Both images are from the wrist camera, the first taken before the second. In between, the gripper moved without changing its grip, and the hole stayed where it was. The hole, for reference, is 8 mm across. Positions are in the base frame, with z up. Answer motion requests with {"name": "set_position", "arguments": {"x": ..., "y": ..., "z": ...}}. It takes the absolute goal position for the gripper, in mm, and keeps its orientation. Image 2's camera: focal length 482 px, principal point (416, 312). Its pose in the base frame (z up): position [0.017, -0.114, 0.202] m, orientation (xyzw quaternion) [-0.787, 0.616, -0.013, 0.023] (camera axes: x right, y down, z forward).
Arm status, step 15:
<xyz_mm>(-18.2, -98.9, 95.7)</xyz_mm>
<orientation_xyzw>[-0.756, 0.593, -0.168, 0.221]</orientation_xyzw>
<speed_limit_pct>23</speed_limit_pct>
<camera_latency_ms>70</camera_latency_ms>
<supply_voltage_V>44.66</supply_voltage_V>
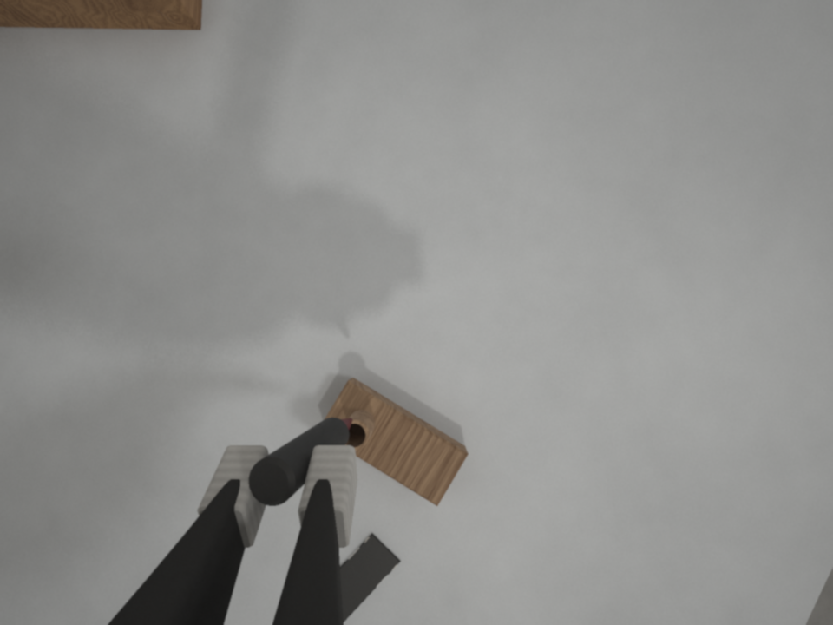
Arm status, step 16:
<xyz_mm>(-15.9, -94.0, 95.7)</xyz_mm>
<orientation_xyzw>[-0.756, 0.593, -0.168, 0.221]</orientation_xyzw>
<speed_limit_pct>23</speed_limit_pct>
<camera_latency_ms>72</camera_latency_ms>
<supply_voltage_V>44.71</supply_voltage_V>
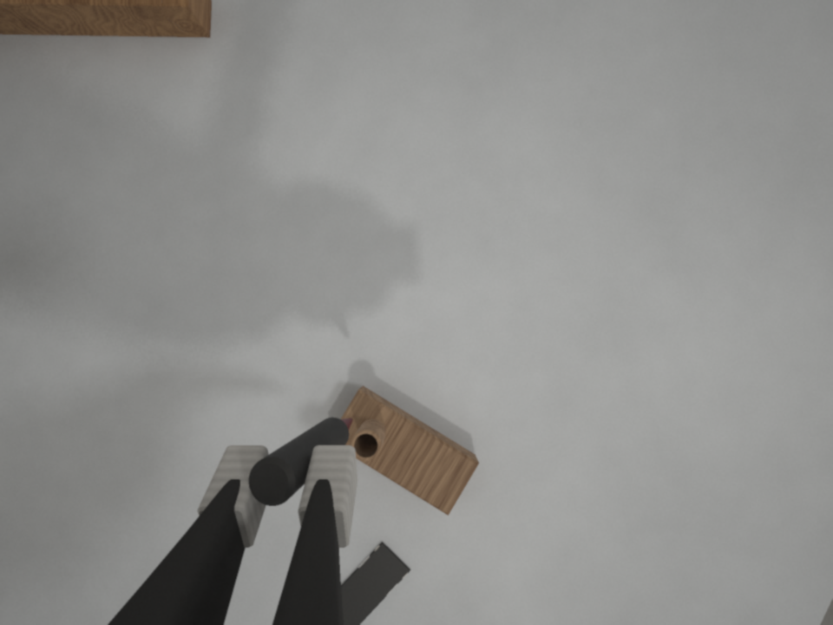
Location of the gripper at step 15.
(-18.2, -98.9, 95.7)
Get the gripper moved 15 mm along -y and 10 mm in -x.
{"name": "set_position", "arguments": {"x": -25.9, "y": -109.0, "z": 95.7}}
